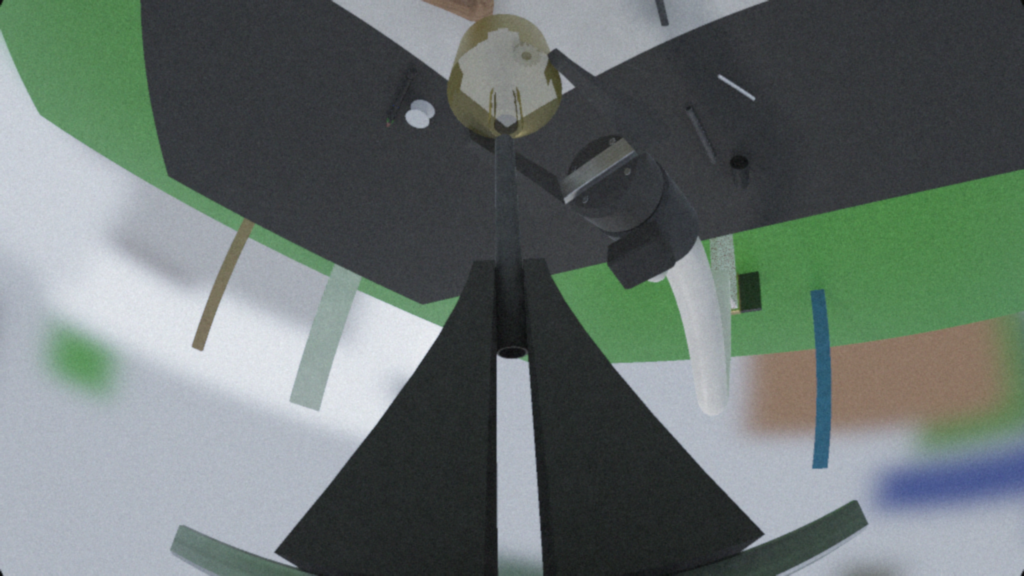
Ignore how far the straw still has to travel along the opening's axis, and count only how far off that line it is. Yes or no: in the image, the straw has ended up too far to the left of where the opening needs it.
Yes
